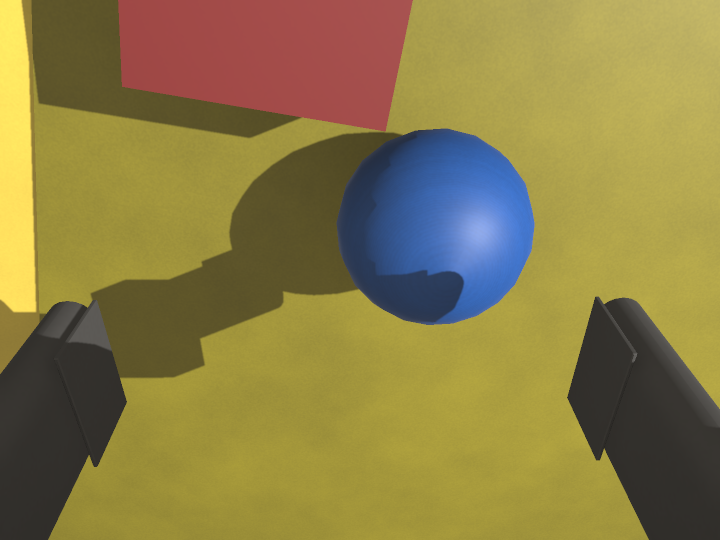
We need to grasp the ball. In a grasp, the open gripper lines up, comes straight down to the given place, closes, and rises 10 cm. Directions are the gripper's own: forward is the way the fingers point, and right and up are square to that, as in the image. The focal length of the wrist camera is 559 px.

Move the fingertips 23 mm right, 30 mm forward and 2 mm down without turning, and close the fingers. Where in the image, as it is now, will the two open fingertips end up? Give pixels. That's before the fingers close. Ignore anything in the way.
[260, 272] and [629, 270]

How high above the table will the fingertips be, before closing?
46 mm

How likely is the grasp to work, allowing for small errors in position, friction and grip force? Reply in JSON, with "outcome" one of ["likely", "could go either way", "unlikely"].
{"outcome": "unlikely"}

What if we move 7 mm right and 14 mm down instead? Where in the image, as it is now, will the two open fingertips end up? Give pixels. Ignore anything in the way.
[168, 409] and [602, 405]

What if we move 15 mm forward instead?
[139, 305] and [554, 302]

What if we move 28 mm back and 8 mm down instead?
[56, 521] and [635, 513]

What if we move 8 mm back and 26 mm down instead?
[129, 480] and [565, 475]

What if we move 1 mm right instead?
[121, 353] and [587, 349]

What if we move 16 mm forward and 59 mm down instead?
[185, 487] and [510, 483]

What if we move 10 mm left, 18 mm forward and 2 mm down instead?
[98, 306] and [500, 303]
